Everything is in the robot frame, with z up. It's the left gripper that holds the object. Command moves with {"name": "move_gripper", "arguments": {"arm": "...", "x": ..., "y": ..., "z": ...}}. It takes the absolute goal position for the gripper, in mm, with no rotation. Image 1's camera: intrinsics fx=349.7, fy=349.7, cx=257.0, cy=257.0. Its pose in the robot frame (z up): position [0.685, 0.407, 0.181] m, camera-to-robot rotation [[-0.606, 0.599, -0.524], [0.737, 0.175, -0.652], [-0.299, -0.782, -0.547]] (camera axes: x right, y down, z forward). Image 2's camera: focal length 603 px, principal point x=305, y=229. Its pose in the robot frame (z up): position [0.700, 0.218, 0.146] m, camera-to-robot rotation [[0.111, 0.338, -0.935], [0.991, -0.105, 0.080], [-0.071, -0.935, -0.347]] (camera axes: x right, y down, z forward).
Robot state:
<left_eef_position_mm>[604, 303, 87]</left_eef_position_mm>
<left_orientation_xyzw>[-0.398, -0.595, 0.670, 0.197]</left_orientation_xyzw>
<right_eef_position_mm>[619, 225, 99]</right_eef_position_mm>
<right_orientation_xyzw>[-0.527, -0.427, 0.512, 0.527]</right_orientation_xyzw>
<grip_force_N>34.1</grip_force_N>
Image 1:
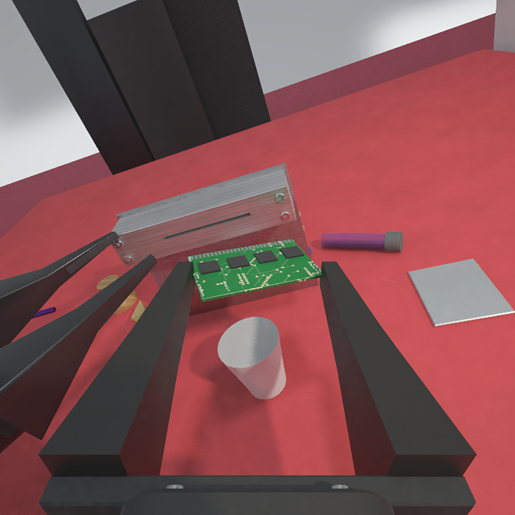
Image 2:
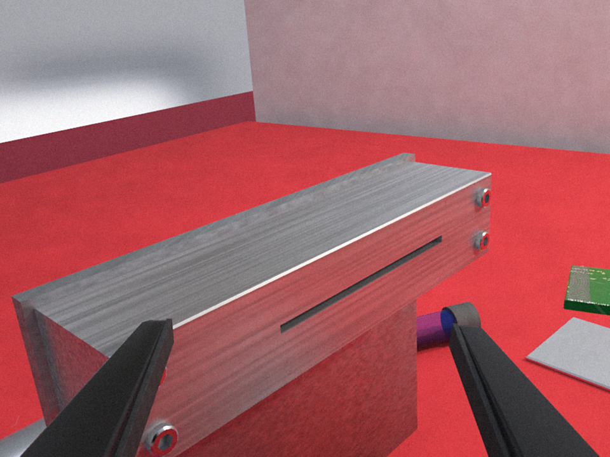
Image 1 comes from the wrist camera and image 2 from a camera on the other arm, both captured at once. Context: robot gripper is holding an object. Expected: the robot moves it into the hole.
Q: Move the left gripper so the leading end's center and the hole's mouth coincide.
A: {"name": "move_gripper", "arguments": {"arm": "left", "x": 593, "y": 264, "z": 88}}

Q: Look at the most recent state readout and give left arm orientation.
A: [-0.398, -0.595, 0.670, 0.197]

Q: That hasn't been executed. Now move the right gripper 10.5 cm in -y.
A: {"name": "move_gripper", "arguments": {"arm": "right", "x": 619, "y": 120, "z": 99}}
